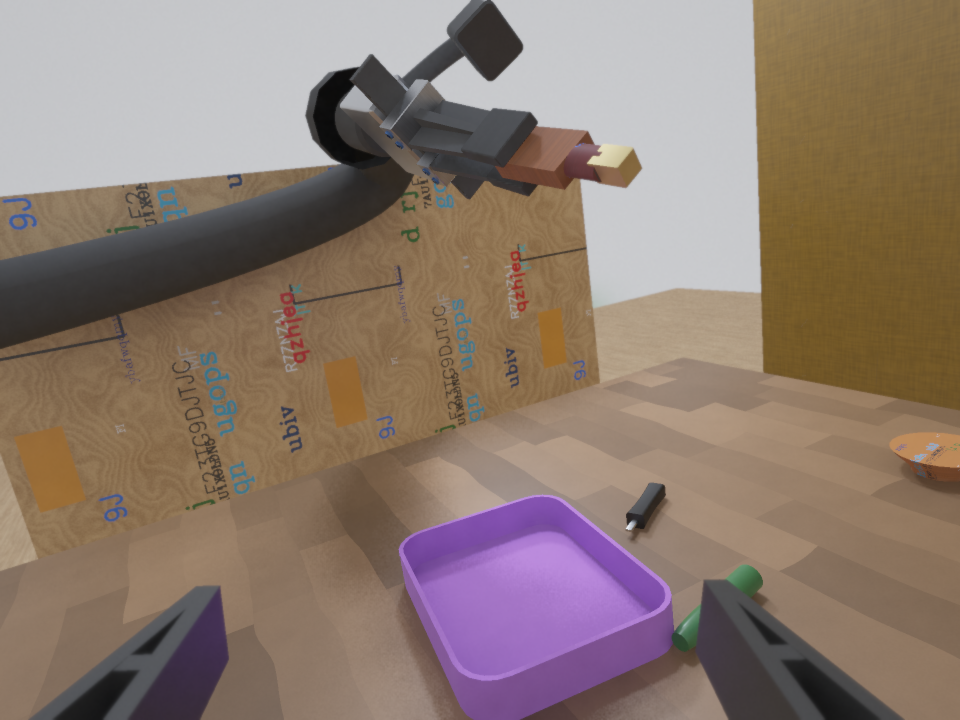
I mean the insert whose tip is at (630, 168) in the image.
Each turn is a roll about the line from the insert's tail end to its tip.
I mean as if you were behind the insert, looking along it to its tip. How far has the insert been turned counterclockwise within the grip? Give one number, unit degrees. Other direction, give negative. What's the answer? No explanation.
6
